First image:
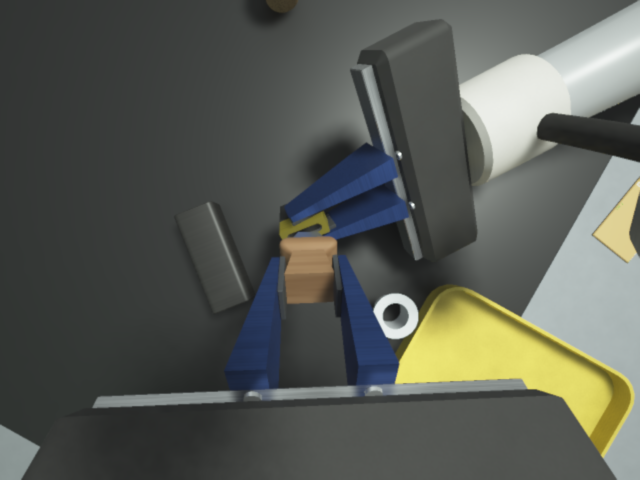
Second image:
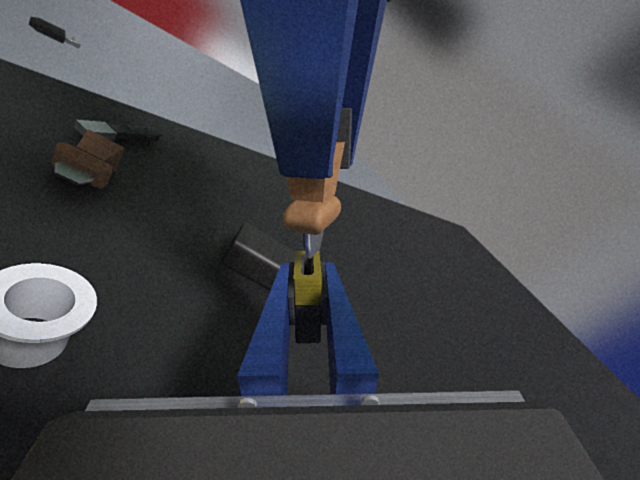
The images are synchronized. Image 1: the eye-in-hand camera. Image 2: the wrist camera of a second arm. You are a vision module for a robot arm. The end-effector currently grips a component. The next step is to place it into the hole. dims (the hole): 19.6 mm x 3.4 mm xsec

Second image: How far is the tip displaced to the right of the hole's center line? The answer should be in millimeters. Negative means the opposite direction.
3

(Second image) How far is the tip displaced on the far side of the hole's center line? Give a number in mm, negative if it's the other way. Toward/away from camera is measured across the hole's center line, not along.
-3

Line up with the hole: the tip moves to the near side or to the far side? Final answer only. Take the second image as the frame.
far side

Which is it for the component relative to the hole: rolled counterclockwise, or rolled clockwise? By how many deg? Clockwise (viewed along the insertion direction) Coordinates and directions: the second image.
clockwise, 21°

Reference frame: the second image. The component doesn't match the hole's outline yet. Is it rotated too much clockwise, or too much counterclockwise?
It's rotated too much clockwise.

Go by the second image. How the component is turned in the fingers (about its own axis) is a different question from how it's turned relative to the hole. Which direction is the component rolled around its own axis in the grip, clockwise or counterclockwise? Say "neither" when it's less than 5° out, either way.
neither
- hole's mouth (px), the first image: [304, 232]
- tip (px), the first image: [308, 233]
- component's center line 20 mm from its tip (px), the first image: [308, 255]
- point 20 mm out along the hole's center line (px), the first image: [306, 253]
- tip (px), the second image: [313, 253]
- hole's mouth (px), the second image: [307, 263]
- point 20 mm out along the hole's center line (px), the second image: [307, 220]
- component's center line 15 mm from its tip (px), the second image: [313, 219]
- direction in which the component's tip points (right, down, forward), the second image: [0.00, 0.93, 0.37]
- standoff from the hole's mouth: 6 mm
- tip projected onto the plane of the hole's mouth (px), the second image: [313, 266]
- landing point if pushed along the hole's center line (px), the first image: [307, 227]
